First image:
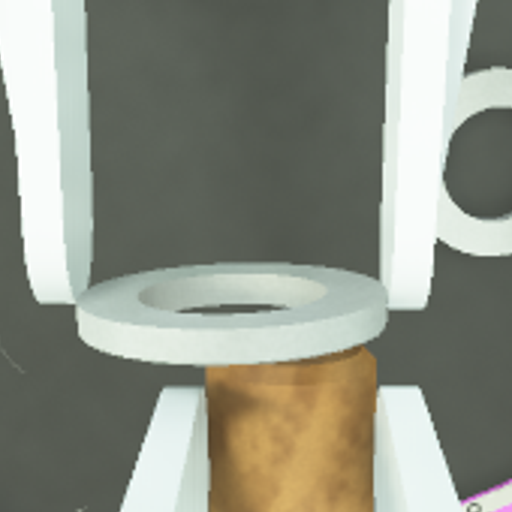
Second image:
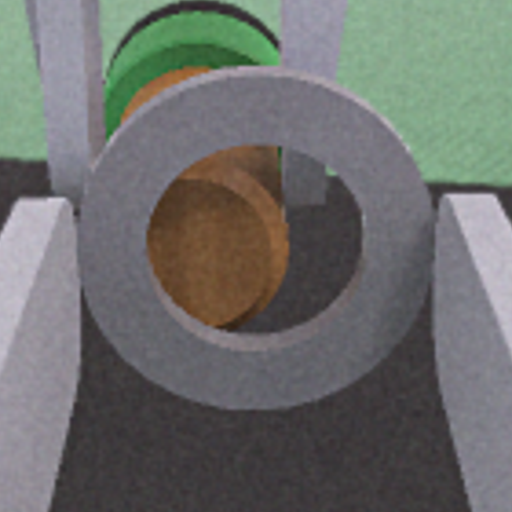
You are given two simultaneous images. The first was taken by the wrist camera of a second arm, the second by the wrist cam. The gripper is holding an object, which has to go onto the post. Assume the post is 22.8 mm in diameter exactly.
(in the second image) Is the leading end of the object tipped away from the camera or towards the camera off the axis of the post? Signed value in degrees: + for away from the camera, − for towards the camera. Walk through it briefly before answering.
If it were straight, the object would be seen about 21° from end-on
It's seen about 21° from end-on
Its rear end leans 21 - 21 = 0°
Answer: 0
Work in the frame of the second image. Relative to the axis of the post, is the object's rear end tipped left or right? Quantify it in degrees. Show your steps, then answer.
Leading end at [255, 236]
10 mm back along its center line: [259, 270]
If it were straight, that would be at [256, 270]
The difference has a component of 2.2 px right
At about 9.51 px/mm, that's 2.2 / 9.51 = 0.2 mm
Its rear end leans asin(0.2 / 10) = 1° that way, so its leading end points left
Answer: Right, 1°
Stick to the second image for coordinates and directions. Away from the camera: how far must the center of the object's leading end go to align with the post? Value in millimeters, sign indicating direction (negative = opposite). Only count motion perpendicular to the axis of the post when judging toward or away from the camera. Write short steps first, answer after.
The second image: leading end at [255, 236], post at [190, 256]
The first image: leading end at [233, 324], post at [291, 346]
Let g be the gap along the axis, d the offset away from the second image's camera, and s the offset to the right in the second image
s ≈ 7.3 mm
In the second image it looks -2.7 mm out along the axis: 0.37 g + 0.93 d - 0.05 s = -2.7
In the first image it looks 2.8 mm out along the axis: 0.97 g + 0.26 d + 0.01 s = 2.8
Solving: g = 3.9 mm, d = -4.1 mm
Answer: 4.1
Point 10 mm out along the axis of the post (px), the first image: [291, 271]
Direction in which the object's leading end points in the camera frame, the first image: [0.02, 0.95, 0.32]
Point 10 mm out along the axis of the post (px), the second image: [188, 290]
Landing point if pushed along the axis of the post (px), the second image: [254, 224]
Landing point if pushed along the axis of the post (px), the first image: [233, 354]
